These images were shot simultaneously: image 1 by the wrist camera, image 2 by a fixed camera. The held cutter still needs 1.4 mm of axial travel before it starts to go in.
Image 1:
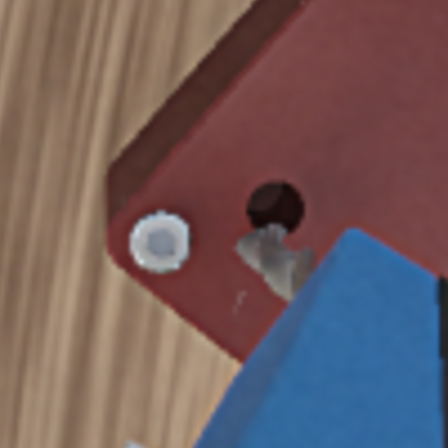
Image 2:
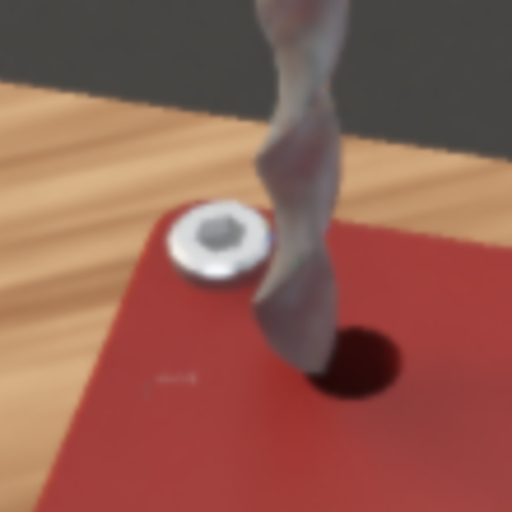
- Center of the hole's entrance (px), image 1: [275, 209]
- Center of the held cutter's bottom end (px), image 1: [259, 240]
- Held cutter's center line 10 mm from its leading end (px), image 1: [280, 258]
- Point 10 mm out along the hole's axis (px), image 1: [290, 226]
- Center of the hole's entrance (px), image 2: [352, 363]
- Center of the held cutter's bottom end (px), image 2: [293, 346]
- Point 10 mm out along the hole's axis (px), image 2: [348, 255]
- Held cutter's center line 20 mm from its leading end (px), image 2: [298, 138]
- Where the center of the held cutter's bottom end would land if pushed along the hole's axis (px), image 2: [294, 361]
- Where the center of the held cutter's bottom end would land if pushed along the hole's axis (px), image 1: [258, 237]

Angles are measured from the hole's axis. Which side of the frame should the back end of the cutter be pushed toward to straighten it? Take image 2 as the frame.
Left

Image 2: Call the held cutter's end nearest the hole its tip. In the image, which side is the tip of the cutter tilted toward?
Left

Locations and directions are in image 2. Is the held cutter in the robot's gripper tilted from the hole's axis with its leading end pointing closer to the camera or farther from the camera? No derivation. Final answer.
Farther
